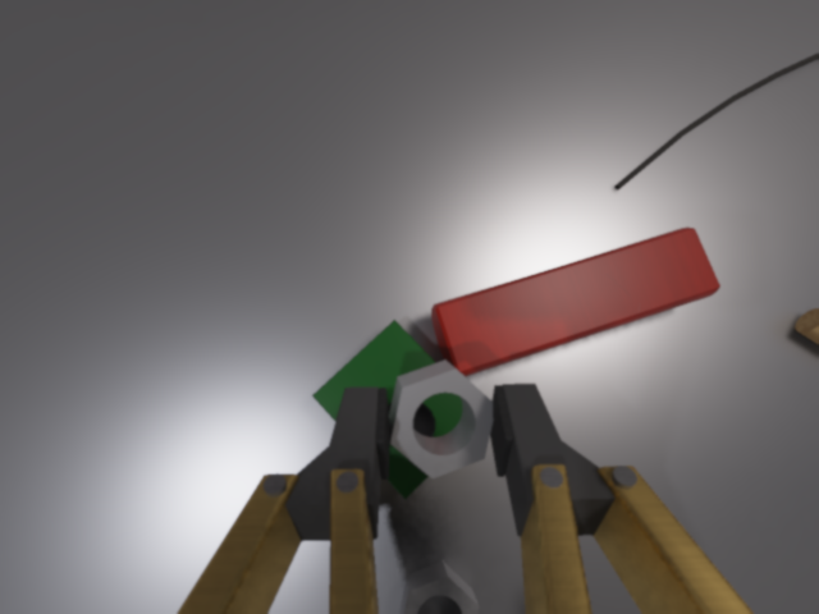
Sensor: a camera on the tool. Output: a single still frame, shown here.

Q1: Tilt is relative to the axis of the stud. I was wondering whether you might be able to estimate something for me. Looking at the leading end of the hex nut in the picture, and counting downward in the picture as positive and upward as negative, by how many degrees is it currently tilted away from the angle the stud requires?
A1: -12.9°
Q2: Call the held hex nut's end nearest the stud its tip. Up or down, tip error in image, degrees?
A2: Up 12.9°
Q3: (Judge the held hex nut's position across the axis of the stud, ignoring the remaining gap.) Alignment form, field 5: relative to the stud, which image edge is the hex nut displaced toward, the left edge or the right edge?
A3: Right edge
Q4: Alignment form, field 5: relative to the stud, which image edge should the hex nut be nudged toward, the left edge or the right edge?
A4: Left edge
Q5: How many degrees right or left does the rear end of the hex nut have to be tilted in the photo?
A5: 4.2° left.
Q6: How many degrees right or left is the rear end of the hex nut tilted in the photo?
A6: 4.2° right.
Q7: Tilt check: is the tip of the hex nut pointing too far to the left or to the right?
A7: left
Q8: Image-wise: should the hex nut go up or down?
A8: Down
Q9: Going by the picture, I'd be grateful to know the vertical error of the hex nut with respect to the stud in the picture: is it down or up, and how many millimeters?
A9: Up, 5 mm
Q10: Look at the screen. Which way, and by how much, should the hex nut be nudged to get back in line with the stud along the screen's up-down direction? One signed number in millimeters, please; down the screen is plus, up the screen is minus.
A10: +5 mm
